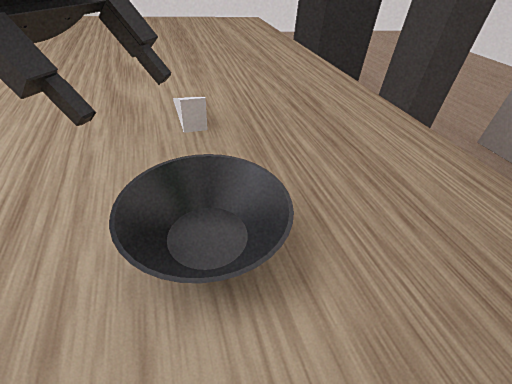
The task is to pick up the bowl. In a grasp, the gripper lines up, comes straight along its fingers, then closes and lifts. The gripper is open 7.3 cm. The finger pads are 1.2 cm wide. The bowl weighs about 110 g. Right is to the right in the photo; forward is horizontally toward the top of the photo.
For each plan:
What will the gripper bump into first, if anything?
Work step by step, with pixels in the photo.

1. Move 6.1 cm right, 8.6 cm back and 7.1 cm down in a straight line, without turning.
Path of the gripper's tip: [132, 97] to [204, 253]
Height above the table: 10.2 cm to 3.1 cm
After 10.2 cm, a finger hits the bowl at [147, 266].
Answer: The bowl
